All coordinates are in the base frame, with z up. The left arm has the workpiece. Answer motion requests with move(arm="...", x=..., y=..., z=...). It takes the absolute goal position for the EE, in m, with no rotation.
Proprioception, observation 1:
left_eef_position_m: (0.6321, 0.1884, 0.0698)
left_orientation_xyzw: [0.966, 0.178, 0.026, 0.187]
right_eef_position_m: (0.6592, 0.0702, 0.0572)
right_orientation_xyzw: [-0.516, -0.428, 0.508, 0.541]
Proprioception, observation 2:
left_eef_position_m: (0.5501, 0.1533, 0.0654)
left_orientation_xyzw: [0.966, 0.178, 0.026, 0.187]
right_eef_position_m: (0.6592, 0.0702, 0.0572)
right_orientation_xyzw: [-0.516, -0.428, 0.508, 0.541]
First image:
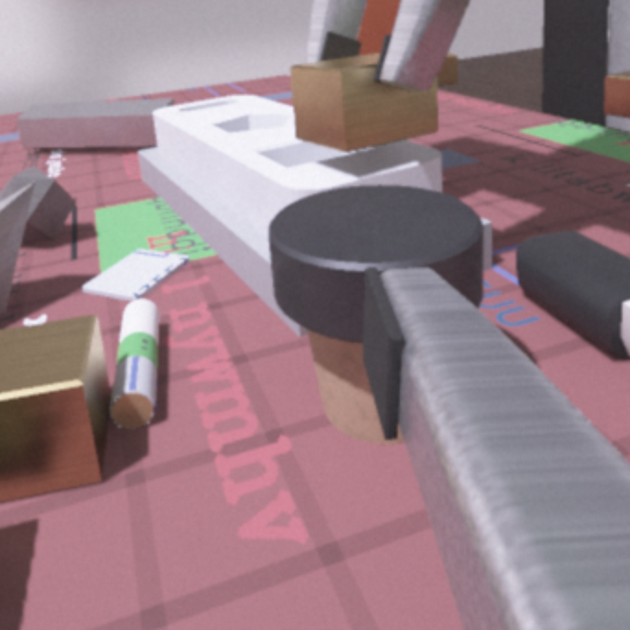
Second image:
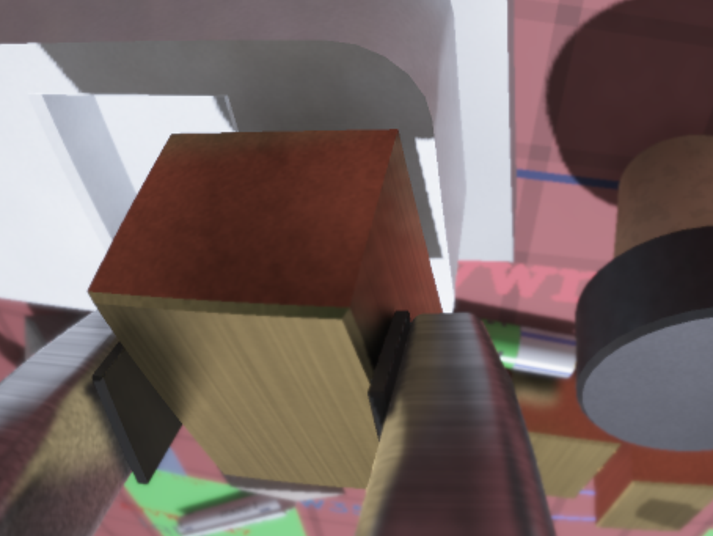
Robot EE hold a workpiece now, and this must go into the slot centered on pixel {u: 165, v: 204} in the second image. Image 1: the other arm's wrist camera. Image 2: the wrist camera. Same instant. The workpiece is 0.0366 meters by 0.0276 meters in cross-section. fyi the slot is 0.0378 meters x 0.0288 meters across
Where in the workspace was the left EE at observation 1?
(0.6321, 0.1884, 0.0698)
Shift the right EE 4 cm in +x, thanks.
move(arm="right", x=0.6992, y=0.0702, z=0.0572)
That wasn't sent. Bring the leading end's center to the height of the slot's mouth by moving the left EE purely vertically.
move(arm="left", x=0.5501, y=0.1533, z=0.0573)
